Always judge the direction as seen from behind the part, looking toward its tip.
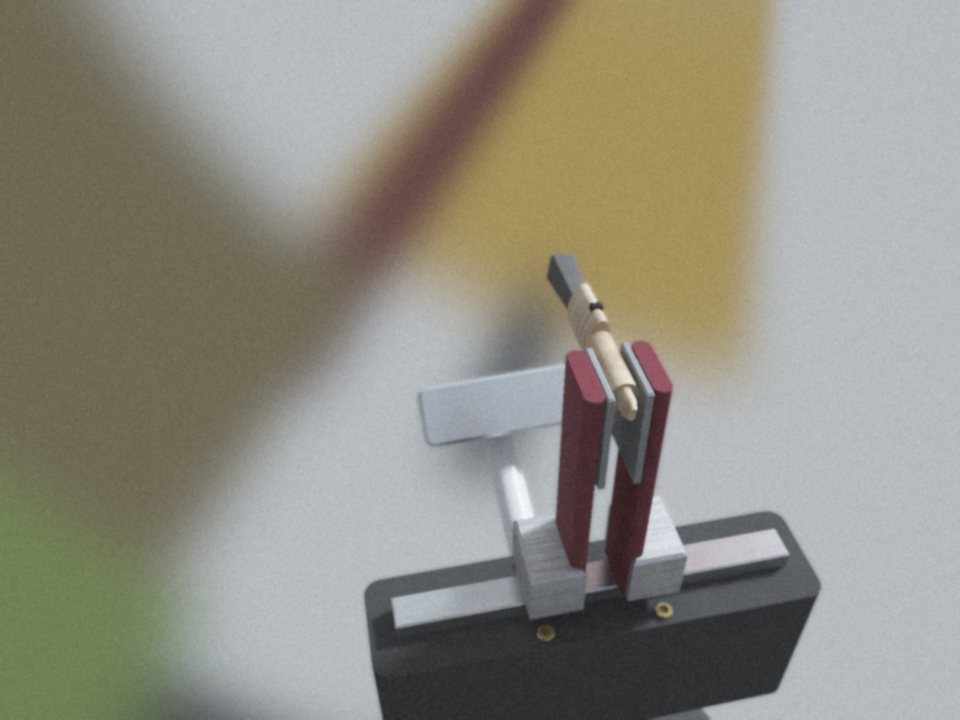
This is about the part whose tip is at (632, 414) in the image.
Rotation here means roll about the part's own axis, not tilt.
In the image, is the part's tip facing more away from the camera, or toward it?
Toward
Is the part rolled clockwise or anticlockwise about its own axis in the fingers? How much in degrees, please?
9 deg anticlockwise
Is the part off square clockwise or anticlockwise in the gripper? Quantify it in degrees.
9 deg anticlockwise
